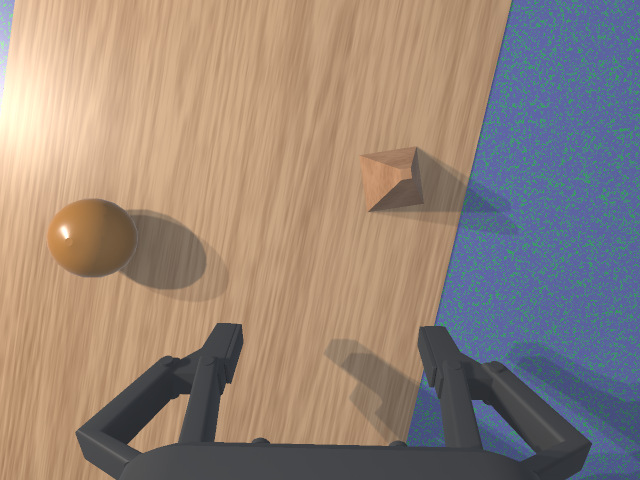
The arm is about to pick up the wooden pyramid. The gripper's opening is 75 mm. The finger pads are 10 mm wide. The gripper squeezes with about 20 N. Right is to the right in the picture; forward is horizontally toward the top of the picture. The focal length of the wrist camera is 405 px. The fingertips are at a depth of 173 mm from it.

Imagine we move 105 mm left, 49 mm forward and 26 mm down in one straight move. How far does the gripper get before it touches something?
About 58 mm
